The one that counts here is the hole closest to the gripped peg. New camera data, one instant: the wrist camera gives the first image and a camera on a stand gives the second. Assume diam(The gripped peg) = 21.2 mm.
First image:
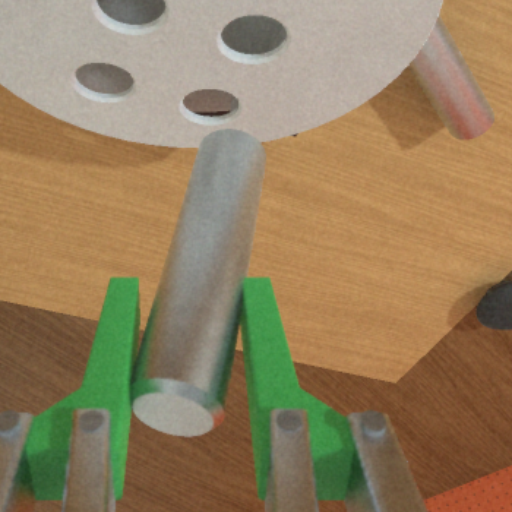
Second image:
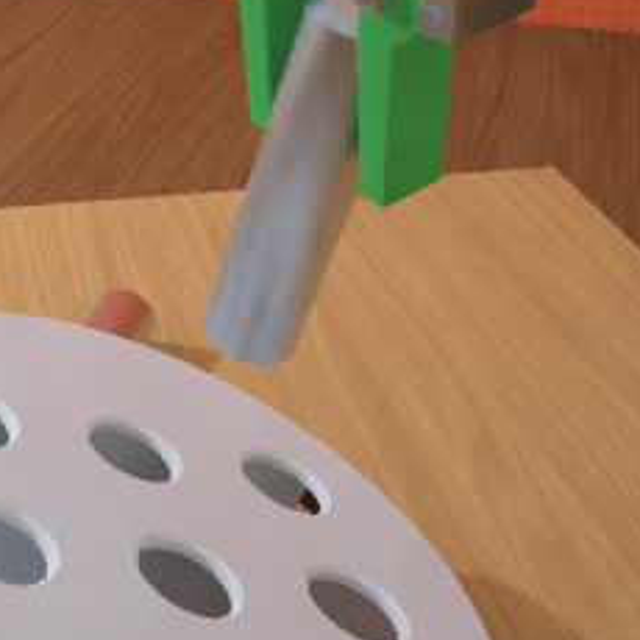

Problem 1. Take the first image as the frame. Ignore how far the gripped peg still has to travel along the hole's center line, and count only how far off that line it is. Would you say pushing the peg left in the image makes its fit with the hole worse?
Yes
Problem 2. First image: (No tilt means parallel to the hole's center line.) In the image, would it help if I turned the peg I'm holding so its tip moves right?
No
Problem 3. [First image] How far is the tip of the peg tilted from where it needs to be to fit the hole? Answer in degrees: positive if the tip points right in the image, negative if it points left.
+7.5°
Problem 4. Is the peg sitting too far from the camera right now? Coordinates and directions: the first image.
Yes
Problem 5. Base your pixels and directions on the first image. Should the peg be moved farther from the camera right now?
No
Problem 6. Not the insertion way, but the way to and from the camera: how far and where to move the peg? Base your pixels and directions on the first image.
10.8 mm closer to the camera
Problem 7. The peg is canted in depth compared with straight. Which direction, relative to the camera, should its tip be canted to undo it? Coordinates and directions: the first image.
Toward the camera
